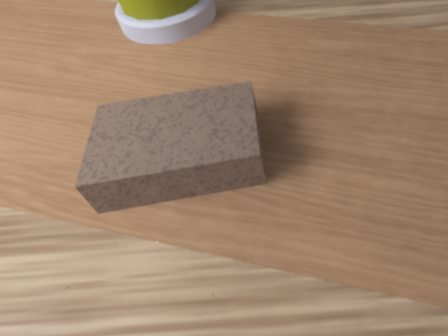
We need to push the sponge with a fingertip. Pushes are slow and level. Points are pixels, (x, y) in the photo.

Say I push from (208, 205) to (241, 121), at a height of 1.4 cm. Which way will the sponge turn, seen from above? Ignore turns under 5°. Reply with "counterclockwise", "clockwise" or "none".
counterclockwise
